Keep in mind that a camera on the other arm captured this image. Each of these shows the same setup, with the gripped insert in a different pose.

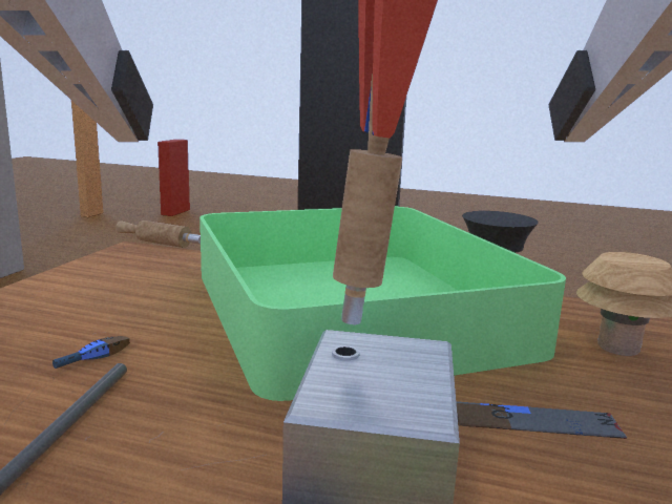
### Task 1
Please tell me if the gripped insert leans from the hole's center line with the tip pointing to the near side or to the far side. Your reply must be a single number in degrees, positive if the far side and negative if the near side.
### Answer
-1

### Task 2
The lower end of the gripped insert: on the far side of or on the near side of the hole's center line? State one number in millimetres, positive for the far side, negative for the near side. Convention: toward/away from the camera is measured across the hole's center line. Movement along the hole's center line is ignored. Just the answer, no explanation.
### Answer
-3.9

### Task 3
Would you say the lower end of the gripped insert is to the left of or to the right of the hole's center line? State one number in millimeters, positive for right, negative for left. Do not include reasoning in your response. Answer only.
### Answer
1.5

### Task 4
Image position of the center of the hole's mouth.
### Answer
(345, 351)

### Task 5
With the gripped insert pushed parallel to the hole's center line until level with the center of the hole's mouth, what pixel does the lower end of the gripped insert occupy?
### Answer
(349, 356)

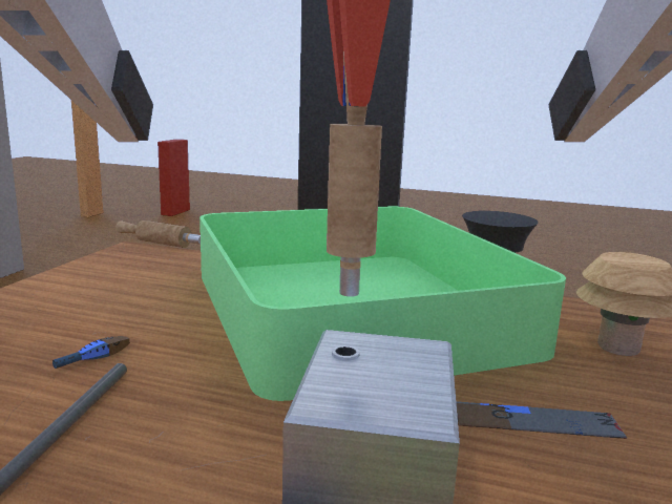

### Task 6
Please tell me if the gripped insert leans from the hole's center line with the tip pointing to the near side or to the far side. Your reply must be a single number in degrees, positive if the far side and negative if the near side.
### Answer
-2

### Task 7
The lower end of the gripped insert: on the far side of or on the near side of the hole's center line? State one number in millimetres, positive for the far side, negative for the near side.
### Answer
1.6

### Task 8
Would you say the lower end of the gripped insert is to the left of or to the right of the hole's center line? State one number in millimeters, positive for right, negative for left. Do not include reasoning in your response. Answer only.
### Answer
0.3

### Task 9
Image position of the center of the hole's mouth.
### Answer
(345, 351)

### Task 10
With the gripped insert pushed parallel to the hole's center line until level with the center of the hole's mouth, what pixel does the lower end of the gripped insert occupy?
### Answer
(346, 349)

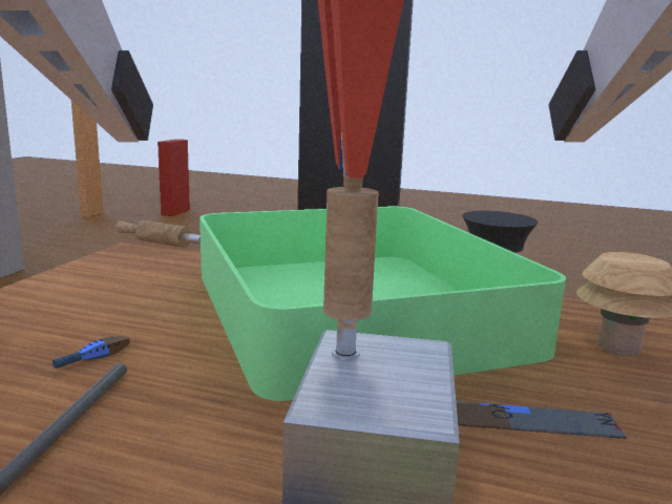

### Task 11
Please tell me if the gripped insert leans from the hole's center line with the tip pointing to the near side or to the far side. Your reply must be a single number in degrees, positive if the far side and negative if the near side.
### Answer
0

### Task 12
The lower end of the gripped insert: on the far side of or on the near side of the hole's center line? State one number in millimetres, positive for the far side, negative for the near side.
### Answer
0.0

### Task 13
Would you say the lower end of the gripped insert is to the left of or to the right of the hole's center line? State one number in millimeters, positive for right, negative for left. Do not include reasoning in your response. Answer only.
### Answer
0.0

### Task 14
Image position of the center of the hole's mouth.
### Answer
(345, 351)

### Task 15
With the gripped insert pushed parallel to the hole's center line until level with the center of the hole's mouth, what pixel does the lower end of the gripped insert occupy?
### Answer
(345, 351)

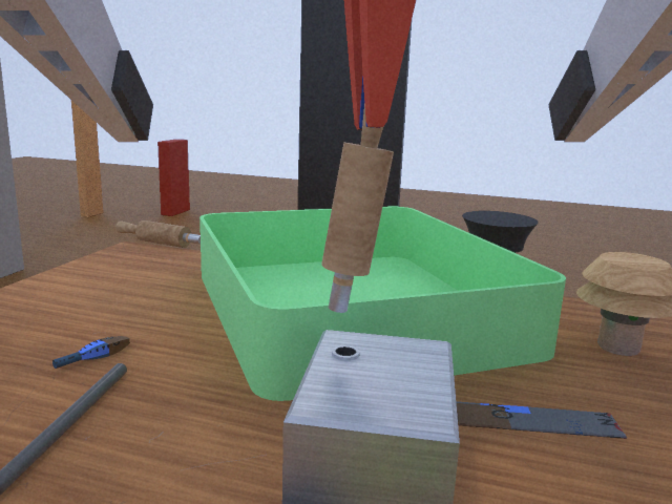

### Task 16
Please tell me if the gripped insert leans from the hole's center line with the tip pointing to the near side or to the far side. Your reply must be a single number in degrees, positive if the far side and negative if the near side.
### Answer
-4

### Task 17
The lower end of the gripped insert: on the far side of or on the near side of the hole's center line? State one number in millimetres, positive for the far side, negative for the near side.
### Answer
2.9

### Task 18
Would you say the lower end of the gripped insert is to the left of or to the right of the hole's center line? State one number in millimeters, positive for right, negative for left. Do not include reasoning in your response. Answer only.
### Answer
-3.8

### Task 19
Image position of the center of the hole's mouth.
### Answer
(345, 351)

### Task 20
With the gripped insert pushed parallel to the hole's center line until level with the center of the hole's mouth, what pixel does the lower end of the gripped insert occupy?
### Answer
(336, 347)
